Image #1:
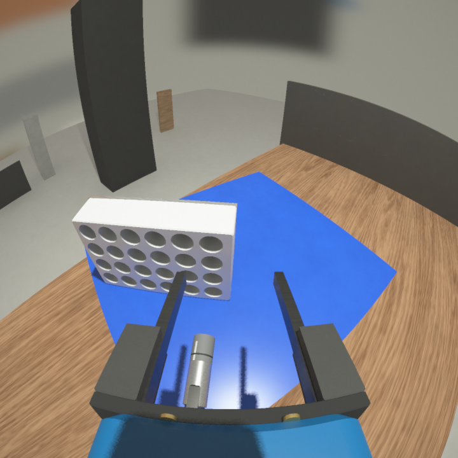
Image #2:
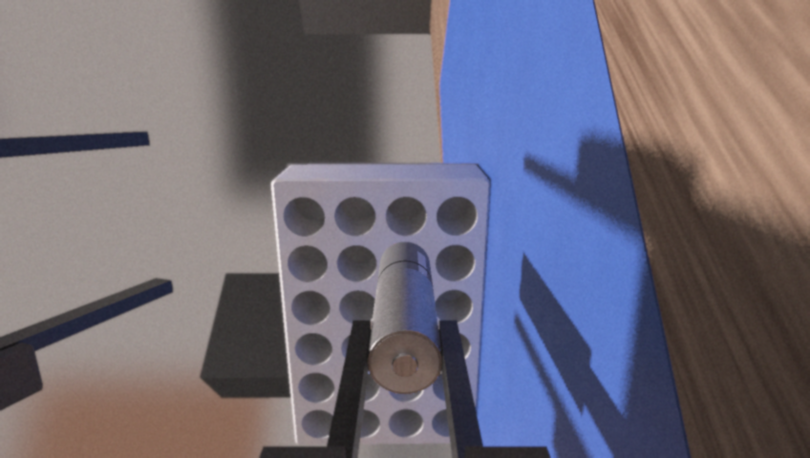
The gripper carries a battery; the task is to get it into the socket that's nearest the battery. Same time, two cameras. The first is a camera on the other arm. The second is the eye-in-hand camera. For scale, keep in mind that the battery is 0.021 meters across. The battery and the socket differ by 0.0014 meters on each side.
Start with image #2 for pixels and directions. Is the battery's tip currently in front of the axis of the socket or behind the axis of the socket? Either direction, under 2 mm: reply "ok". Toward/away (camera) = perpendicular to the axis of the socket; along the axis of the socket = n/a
ok
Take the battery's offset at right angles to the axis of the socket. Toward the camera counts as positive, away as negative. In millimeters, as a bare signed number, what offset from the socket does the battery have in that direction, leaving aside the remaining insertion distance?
1
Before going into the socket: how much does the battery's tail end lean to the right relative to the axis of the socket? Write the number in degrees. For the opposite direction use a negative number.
-0.8
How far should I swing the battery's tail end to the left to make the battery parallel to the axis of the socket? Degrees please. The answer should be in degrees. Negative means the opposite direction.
-0.8
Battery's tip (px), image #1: [204, 337]
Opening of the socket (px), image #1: [212, 279]
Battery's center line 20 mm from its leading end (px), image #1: [201, 356]
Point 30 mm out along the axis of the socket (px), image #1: [209, 301]
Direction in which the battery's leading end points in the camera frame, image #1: [0.08, -0.66, 0.75]
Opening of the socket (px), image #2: [406, 216]
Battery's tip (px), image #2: [405, 264]
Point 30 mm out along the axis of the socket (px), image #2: [407, 233]
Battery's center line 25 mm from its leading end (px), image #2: [405, 291]
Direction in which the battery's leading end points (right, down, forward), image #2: [0.00, -0.32, 0.95]
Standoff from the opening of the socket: 74 mm
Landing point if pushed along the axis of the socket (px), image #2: [403, 214]
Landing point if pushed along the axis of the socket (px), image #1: [213, 278]
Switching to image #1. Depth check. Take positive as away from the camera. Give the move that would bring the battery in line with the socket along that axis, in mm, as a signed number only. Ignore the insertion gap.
+2
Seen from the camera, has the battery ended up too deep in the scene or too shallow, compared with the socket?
Too shallow
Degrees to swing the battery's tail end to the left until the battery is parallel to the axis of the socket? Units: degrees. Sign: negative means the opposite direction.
-0.1
